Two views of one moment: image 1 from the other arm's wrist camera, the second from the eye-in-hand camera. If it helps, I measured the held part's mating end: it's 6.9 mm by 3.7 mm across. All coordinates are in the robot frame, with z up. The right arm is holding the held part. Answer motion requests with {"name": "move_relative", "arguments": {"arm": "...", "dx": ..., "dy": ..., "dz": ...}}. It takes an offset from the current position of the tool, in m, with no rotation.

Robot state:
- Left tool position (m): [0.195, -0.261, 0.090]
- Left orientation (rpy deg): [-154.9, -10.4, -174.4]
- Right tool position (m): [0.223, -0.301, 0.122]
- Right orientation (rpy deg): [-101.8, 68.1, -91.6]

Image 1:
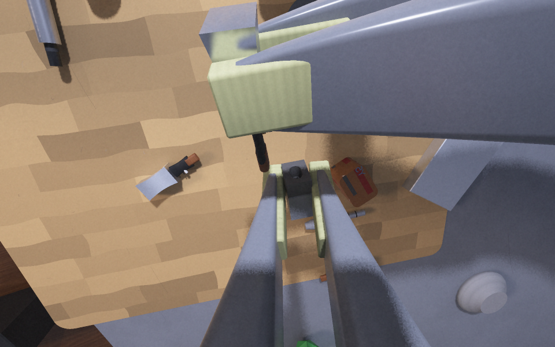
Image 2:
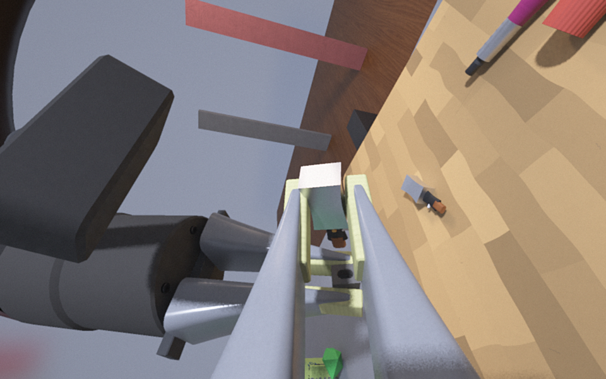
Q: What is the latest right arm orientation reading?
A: [-101.8, 68.1, -91.6]
